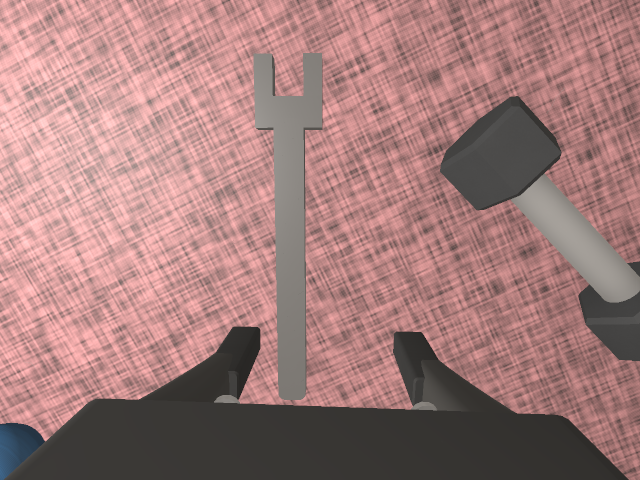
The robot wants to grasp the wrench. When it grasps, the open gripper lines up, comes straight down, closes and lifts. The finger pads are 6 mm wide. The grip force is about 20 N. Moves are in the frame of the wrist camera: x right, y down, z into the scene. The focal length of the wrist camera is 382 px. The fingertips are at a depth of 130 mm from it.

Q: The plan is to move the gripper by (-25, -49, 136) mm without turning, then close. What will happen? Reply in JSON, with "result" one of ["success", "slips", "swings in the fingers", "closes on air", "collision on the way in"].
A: {"result": "success"}

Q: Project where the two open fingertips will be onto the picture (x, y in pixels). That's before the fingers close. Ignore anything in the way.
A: (255, 218) and (320, 220)

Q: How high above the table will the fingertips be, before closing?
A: 7 mm
